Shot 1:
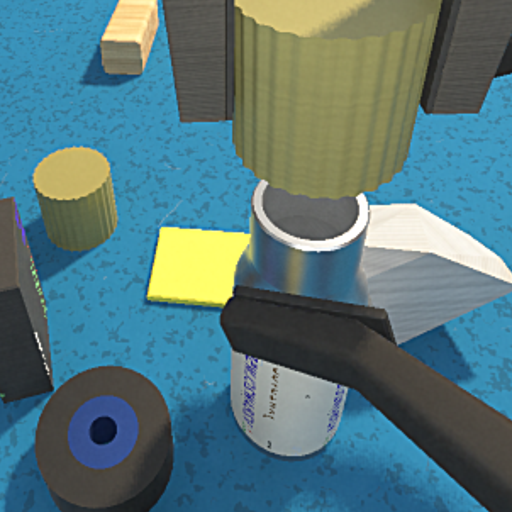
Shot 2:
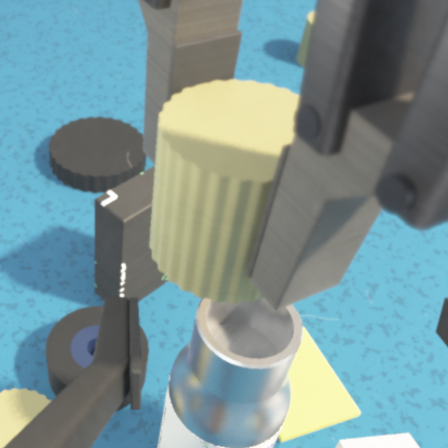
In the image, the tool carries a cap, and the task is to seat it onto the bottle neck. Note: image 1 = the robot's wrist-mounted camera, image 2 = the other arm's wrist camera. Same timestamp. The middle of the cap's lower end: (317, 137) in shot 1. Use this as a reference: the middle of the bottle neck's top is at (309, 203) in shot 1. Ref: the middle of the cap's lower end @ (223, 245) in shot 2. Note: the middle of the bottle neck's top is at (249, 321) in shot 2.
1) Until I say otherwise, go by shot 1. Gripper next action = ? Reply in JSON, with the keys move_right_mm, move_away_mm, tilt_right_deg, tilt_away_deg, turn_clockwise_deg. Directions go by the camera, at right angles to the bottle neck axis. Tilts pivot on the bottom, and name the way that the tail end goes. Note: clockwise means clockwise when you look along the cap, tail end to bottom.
{"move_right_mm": 0.1, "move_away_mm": 11.3, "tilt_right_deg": 1, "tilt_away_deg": 1, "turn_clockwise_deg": 0}
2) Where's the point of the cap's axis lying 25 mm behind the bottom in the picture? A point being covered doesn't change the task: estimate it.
(329, 15)
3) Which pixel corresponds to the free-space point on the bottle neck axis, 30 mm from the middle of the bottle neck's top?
(323, 96)
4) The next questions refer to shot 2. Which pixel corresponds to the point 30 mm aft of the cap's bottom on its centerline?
(246, 125)
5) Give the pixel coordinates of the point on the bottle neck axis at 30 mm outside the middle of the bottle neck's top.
(275, 235)
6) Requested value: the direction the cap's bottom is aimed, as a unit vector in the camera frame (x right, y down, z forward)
[-0.02, 0.72, 0.70]
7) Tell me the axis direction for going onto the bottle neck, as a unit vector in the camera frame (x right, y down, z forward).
[-0.03, 0.70, 0.71]
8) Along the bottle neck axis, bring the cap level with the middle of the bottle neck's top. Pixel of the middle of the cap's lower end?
(205, 327)
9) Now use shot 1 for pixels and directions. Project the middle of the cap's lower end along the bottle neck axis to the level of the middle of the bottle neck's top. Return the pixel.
(304, 241)
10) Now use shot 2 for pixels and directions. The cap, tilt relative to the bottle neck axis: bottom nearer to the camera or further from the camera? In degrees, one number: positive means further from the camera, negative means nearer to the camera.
-1
